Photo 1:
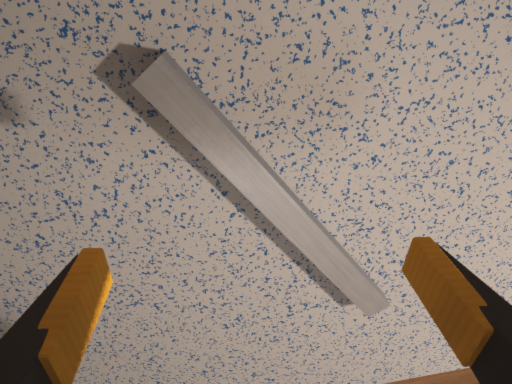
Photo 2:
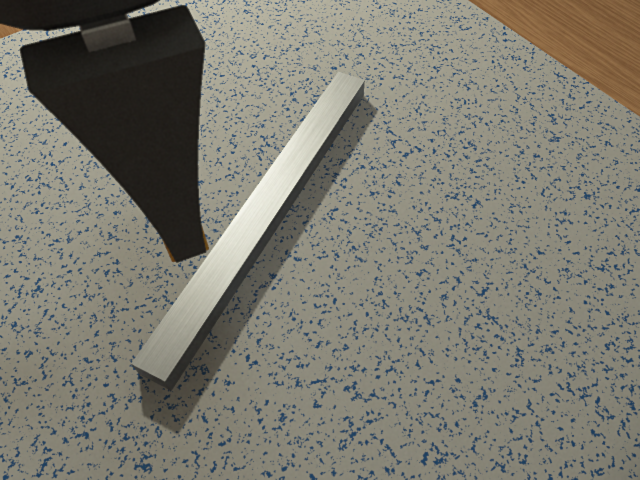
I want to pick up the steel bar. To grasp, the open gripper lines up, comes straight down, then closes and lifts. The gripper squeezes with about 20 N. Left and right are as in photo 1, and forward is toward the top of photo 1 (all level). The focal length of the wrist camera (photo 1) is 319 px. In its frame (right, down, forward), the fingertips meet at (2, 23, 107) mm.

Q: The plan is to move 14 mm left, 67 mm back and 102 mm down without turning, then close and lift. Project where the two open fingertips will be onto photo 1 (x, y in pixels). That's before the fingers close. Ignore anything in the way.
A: (157, 232) and (297, 228)

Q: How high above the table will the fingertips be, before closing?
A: 9 mm

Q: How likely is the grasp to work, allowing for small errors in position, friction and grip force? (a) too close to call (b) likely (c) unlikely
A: c
